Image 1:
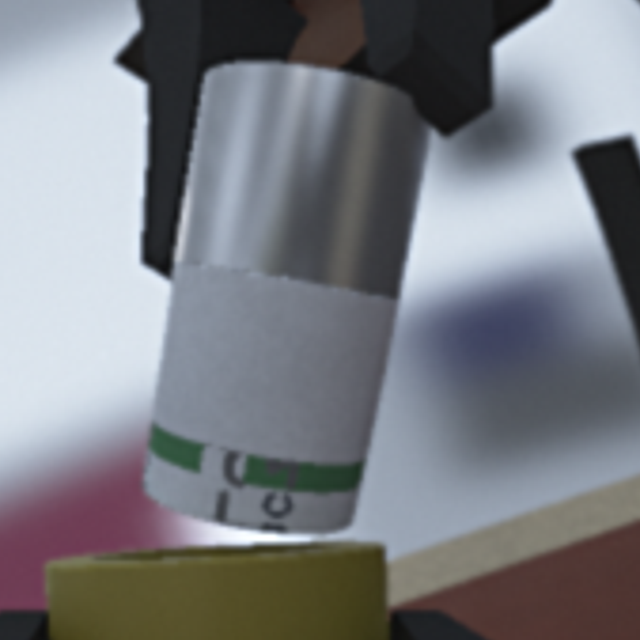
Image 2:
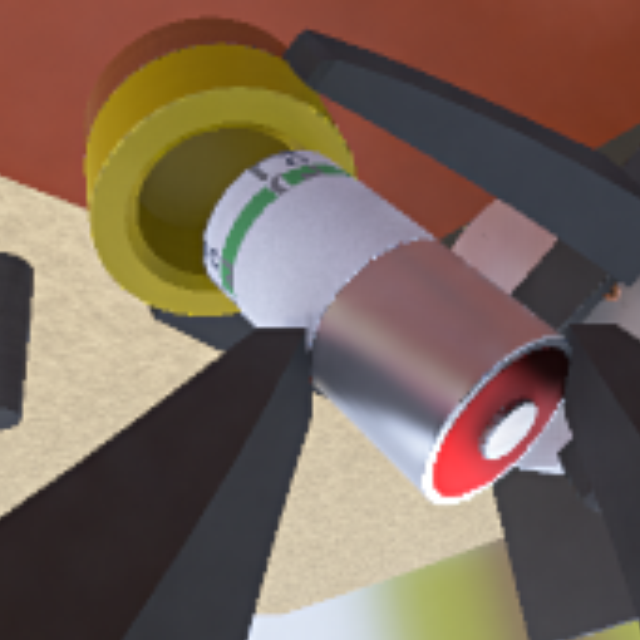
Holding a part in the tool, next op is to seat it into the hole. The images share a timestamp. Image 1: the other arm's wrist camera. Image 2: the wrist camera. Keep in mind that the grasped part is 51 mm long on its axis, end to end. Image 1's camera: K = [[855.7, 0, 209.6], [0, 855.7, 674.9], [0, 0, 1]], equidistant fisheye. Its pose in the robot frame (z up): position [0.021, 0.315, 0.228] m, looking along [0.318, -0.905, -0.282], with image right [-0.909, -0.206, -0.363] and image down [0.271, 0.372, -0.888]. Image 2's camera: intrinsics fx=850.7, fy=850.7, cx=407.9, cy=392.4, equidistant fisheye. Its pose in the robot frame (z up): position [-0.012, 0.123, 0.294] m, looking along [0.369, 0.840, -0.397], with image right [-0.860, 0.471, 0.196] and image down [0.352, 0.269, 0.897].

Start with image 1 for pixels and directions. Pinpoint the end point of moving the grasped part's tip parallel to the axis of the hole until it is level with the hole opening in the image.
[251, 550]
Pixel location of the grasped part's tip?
[248, 501]
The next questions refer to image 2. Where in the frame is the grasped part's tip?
[275, 225]
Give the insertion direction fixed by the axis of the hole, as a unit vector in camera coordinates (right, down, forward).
[-0.33, -0.70, 0.63]
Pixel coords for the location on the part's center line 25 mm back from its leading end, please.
[376, 313]
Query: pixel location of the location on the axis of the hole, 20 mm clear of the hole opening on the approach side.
[251, 290]
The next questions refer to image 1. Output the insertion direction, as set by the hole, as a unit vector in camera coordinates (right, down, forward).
[0.06, 0.98, 0.19]
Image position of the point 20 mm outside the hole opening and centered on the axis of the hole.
[205, 395]
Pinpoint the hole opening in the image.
[215, 550]
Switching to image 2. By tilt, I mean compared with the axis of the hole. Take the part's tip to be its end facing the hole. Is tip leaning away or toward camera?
toward
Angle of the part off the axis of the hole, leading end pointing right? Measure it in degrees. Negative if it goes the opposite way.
-20
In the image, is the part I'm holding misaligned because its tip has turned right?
No
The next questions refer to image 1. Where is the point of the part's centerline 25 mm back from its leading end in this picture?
[284, 298]
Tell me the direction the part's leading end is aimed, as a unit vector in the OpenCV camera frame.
[-0.15, 0.88, 0.46]
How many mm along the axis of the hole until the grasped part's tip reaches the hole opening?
6.0 mm
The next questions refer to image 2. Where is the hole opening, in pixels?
[226, 212]
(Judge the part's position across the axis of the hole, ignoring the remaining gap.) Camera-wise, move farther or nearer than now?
Nearer
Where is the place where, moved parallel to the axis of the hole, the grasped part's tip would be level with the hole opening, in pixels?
[267, 204]
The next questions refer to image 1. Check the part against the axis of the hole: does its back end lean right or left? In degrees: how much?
13° right
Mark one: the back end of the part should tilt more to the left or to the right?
left
